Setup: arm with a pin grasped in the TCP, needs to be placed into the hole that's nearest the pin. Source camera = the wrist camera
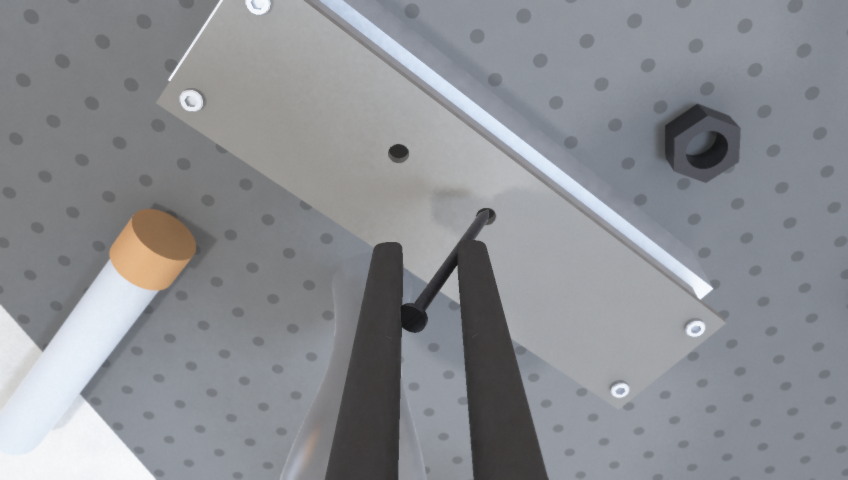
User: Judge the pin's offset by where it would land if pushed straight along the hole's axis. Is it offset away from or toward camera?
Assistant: Toward

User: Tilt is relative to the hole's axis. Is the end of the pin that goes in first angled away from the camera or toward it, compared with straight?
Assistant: away

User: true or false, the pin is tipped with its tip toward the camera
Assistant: false

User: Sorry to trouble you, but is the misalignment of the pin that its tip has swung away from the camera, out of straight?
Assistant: Yes

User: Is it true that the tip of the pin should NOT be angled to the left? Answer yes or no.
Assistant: no
